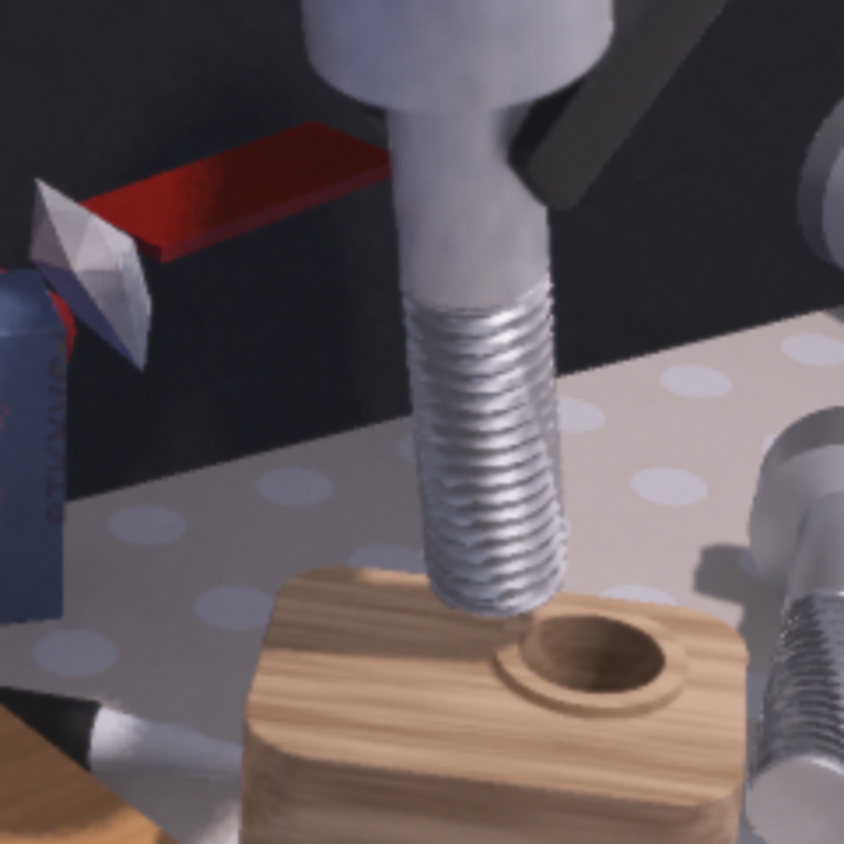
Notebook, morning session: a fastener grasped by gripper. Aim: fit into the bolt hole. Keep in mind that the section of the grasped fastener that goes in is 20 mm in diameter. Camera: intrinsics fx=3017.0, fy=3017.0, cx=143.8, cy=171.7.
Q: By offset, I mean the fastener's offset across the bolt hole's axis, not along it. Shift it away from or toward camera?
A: Toward
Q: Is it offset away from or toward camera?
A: Away
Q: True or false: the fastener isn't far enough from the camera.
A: False
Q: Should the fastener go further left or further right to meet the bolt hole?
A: right
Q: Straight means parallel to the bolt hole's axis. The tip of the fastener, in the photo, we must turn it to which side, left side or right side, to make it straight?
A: left
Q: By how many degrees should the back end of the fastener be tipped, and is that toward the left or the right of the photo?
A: 6.4°, toward the right.
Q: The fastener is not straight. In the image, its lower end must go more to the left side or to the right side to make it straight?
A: left
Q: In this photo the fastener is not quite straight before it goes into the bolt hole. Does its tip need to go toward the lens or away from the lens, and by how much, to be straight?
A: Toward the lens, 10.8°
